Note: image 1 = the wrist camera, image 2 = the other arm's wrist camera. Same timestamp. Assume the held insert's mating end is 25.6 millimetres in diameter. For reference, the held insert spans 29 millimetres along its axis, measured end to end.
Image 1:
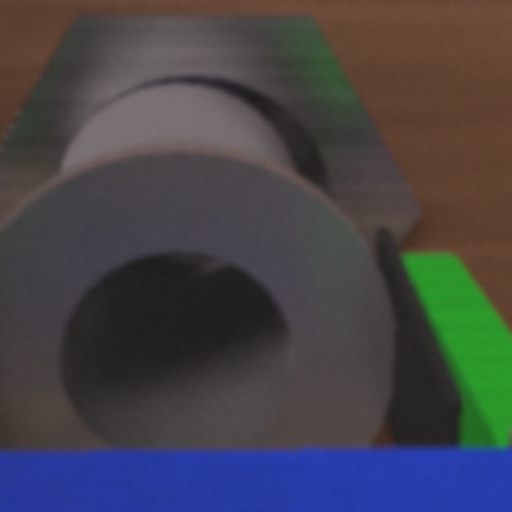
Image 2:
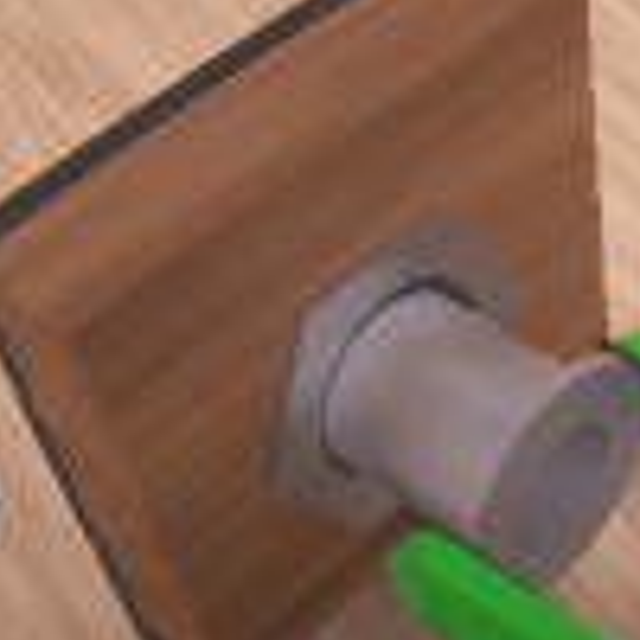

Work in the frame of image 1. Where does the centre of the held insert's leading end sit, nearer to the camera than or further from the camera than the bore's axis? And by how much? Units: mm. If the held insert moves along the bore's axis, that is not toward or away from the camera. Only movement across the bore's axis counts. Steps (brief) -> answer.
Image 1: leading end at (177, 199), bore at (192, 211)
Image 2: leading end at (394, 379), bore at (402, 378)
Let g be the gap along the axis, d the offset away from image 1's camera, and s the offset to the right in image 1
s ≈ -1.6 mm
In image 1 it looks -1.2 mm out along the axis: 0.41 g + 0.91 d + 0.02 s = -1.2
In image 2 it looks -0.8 mm out along the axis: 0.83 g + 0.49 d + 0.27 s = -0.8
Solving: g = 0.4 mm, d = -1.5 mm
=> 1.5 mm nearer
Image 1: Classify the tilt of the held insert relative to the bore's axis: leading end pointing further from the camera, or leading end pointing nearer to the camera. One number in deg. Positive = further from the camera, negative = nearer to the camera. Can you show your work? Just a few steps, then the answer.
If it were straight, the held insert would be seen about 23° from end-on
It's seen about 24° from end-on
Its rear end leans 24 - 23 = 1° further from the camera, so its leading end points nearer to the camera
=> -1
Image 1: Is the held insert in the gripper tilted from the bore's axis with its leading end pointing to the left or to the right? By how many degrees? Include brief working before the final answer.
Leading end at (177, 199)
20 mm back along its center line: (177, 297)
If it were straight, that would be at (177, 293)
The difference has a component of 0.1 px to the left
At about 11.52 px/mm, that's 0.1 / 11.52 = 0.0 mm
Its rear end leans asin(0.0 / 20) = 0° that way
=> 0°
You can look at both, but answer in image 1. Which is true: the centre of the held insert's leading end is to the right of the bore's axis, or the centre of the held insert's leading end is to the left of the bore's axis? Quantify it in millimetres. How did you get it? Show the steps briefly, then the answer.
Leading end at (177, 199), bore at (192, 211)
Gap along the axis ≈ 0.4 mm
Pushed straight in, it lands at (177, 198)
Its miss has a component of 14.7 px to the left
Scale that way ≈ 9.42 px/mm
Offset = 14.7 / 9.42 = 1.6 mm
=> 1.6 mm left
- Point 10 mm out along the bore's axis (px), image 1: (193, 254)
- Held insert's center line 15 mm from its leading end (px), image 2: (477, 432)
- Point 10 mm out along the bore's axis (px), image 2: (456, 412)
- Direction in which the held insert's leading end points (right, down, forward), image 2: [-0.80, -0.46, 0.39]
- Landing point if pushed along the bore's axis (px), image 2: (392, 378)
